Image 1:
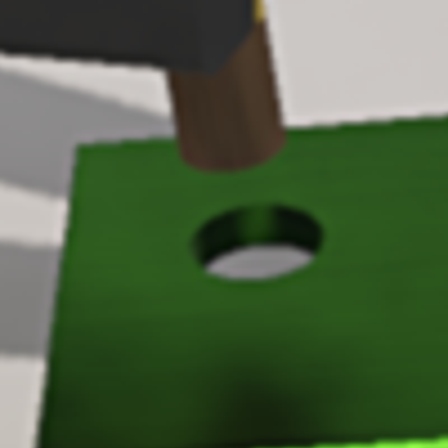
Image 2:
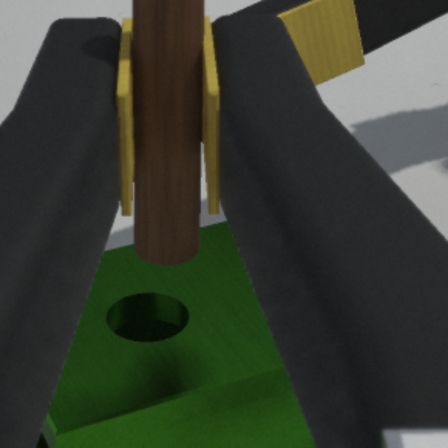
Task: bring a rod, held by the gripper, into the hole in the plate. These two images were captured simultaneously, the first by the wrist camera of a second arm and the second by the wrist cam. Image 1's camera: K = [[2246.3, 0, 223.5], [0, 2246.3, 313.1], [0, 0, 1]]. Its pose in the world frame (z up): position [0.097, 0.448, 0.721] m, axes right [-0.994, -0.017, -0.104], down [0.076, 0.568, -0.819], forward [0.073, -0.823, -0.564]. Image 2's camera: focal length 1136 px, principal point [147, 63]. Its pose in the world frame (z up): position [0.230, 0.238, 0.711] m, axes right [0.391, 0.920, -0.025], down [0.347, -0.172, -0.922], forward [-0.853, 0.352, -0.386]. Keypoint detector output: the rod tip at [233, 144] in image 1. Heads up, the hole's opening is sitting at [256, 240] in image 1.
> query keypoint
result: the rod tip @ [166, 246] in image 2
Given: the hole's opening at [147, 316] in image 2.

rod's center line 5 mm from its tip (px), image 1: [223, 90]
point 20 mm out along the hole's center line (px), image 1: [232, 30]
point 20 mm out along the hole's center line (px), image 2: [143, 189]
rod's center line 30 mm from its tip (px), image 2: [168, 44]
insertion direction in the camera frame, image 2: [0.02, 0.92, 0.39]
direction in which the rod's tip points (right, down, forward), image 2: [0.00, 0.90, 0.43]
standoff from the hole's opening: 11 mm
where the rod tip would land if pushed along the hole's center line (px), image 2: [168, 315]
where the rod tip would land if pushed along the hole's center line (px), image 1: [246, 258]
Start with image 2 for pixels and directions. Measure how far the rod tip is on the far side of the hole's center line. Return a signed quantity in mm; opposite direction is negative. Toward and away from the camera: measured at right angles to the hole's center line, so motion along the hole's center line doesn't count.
0
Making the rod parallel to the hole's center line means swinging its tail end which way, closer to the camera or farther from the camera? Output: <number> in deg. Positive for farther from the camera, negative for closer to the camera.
3
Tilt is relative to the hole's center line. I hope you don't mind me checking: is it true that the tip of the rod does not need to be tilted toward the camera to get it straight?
No
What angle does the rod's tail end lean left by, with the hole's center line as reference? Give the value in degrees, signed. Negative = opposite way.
-1
